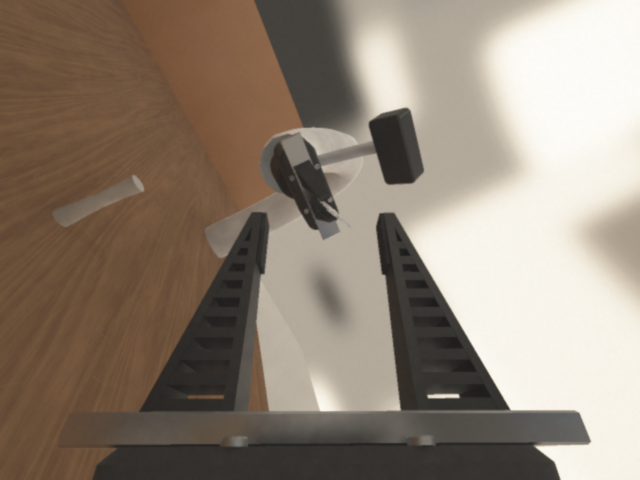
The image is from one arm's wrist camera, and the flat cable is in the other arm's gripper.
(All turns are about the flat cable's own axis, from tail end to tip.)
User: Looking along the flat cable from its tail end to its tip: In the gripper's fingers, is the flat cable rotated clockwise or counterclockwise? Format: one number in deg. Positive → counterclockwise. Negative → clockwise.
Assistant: -28
